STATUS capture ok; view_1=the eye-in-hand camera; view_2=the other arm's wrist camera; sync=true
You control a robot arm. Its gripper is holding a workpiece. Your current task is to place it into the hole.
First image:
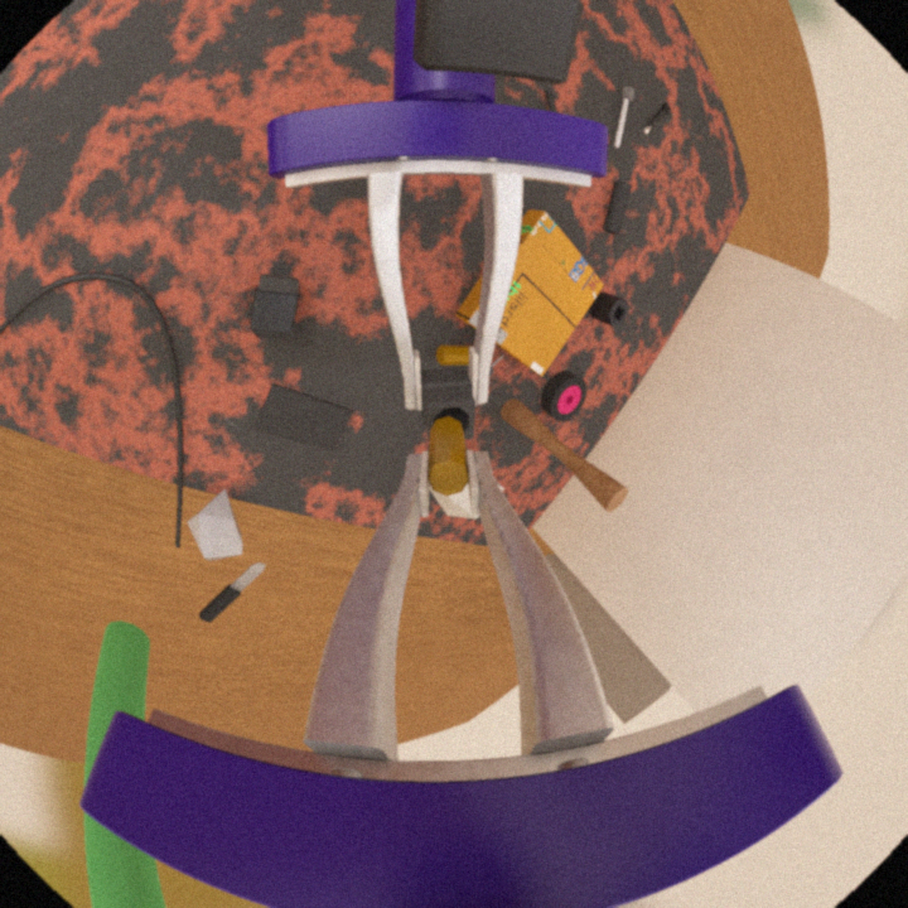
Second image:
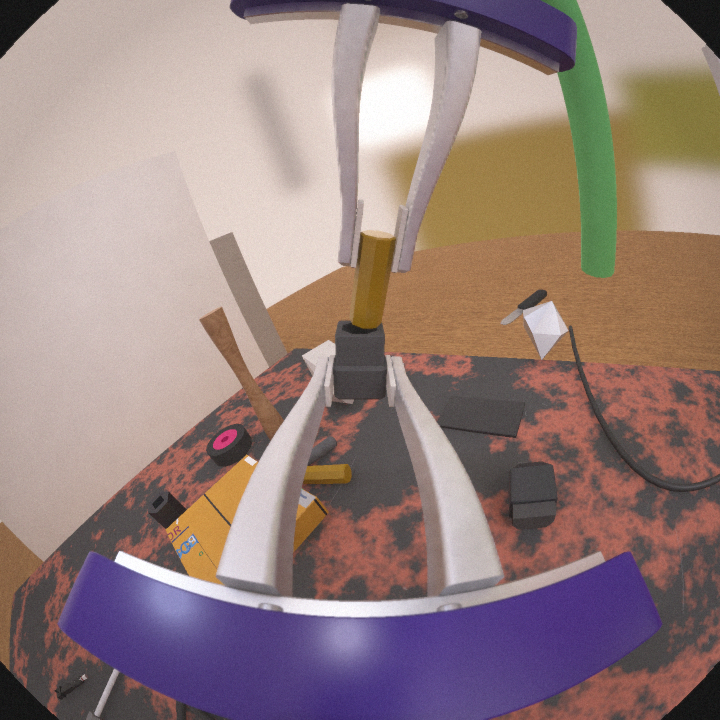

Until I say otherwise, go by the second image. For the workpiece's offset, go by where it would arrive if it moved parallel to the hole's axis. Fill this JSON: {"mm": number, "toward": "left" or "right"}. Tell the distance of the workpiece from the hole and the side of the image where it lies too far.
{"mm": 2.4, "toward": "right"}

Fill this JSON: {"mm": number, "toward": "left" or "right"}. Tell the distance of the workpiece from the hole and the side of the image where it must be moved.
{"mm": 2.4, "toward": "left"}

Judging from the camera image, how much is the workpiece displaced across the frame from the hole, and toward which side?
2.4 mm toward the right

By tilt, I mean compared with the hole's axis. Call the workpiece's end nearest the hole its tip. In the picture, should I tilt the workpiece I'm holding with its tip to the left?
No

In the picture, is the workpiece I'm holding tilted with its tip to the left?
Yes

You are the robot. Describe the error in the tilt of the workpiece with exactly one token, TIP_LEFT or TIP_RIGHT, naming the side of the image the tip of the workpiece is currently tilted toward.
TIP_LEFT

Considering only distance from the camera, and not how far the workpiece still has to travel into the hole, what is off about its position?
It is too far from the camera

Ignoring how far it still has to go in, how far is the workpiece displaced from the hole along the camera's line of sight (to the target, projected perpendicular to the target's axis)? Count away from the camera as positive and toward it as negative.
+3.5 mm

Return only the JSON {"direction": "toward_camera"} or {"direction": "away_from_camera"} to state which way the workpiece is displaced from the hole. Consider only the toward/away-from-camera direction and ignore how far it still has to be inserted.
{"direction": "away_from_camera"}

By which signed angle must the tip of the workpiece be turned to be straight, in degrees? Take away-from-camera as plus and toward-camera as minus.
-12°

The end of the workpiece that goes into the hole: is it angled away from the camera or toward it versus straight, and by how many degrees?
Away from the camera, 12°

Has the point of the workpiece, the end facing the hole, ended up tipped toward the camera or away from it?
Away from it
